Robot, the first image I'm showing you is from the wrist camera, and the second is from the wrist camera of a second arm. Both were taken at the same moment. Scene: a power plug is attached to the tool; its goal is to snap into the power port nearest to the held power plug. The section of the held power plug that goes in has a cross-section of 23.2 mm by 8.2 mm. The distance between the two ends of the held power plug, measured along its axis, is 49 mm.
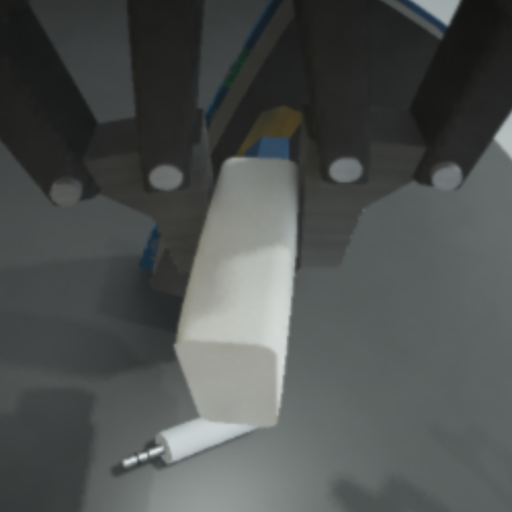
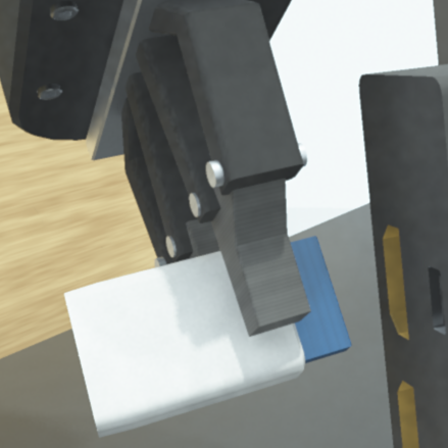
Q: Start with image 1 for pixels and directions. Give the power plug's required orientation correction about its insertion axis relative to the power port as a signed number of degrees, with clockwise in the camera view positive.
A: 28.1°
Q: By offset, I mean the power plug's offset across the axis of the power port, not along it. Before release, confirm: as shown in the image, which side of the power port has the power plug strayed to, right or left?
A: Right
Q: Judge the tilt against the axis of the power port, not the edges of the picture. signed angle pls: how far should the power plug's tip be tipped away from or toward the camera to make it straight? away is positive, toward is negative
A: +2.6°
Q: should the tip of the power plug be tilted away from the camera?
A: yes
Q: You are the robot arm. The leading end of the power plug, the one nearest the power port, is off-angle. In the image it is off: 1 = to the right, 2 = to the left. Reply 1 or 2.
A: 1
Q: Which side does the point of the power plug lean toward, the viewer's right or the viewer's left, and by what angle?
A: The viewer's right, 5.9°
